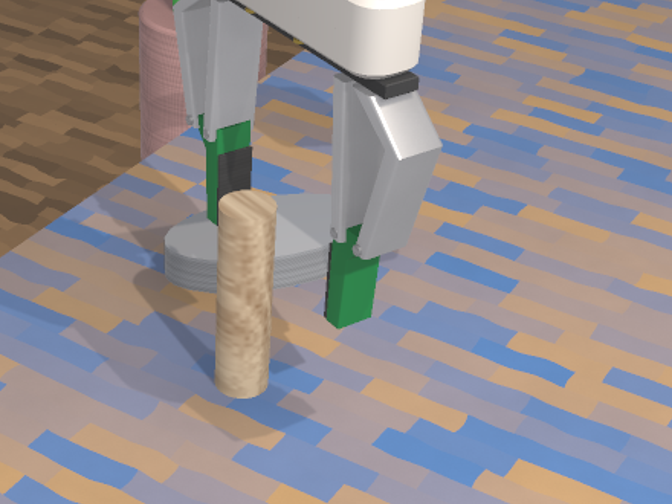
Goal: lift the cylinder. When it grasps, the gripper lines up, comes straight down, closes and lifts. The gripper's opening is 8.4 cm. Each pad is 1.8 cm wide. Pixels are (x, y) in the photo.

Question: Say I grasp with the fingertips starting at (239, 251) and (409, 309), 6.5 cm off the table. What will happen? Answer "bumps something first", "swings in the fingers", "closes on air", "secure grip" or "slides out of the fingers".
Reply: bumps something first
